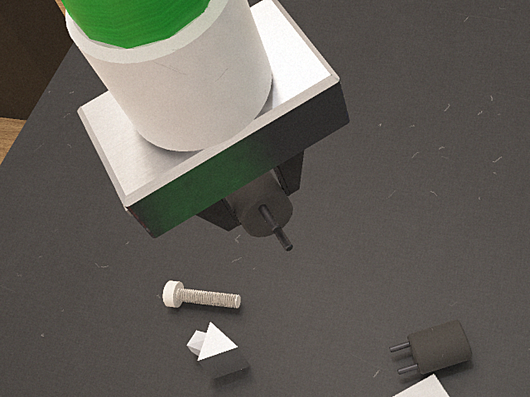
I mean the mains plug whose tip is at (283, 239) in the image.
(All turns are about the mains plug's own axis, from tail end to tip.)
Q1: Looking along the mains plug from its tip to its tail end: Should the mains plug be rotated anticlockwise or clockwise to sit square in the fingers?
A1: clockwise
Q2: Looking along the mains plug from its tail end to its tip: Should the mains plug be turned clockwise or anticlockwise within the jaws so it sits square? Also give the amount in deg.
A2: 3° anticlockwise
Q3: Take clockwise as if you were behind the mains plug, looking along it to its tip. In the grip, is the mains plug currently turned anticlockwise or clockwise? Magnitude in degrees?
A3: 3° clockwise
